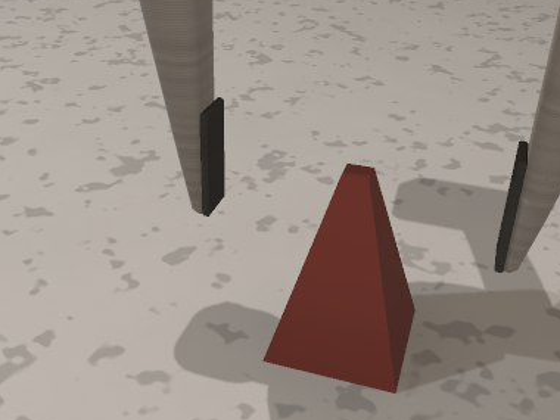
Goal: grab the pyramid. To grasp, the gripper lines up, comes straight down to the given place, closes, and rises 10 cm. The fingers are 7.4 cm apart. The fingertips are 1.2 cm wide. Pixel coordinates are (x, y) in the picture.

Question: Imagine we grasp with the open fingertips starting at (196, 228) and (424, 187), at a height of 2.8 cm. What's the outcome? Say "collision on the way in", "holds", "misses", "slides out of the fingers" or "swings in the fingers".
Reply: misses
